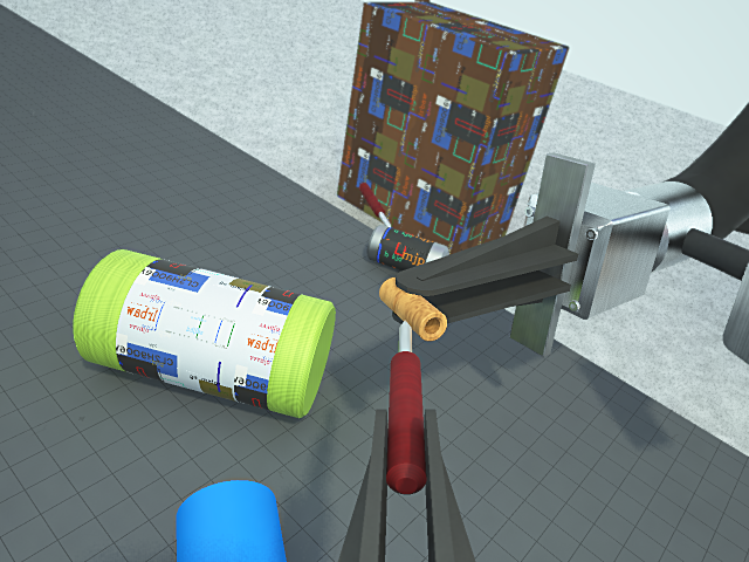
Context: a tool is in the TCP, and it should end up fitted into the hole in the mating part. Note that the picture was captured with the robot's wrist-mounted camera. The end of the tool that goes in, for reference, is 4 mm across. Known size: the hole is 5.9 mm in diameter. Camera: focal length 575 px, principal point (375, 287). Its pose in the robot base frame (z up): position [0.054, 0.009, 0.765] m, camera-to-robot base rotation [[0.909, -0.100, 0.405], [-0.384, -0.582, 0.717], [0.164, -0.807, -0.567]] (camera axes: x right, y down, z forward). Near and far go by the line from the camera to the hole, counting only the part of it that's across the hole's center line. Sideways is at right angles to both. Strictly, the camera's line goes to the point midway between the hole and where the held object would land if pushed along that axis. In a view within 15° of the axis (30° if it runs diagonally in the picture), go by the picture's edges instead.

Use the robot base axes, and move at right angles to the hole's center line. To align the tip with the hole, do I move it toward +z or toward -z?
-z
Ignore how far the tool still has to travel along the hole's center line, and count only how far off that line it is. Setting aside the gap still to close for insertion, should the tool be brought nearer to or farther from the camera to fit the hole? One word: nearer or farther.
farther
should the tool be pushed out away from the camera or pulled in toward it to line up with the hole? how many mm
pushed out away from the camera, 11 mm
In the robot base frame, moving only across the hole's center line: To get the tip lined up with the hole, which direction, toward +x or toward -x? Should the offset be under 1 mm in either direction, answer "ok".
+x
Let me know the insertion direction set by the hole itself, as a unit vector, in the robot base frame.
[0.00, 0.97, -0.23]
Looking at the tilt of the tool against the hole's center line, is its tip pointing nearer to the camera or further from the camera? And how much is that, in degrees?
19.3° further
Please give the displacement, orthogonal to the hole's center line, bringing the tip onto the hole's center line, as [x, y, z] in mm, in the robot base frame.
[11.3, -0.9, -4.0]
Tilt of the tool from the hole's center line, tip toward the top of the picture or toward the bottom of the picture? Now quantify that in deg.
19.1° up
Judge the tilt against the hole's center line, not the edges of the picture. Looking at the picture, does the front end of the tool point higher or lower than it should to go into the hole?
higher
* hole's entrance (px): (433, 327)
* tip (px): (405, 320)
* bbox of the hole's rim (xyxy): [426, 319, 441, 335]
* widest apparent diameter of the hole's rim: 18 px
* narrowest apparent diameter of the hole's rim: 13 px
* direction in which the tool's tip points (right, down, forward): [0.04, -0.41, 0.91]
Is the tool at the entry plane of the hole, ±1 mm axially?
yes
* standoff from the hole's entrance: 0.000 m
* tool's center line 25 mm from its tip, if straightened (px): (444, 358)
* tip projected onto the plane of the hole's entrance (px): (404, 320)
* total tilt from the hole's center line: 26.8°
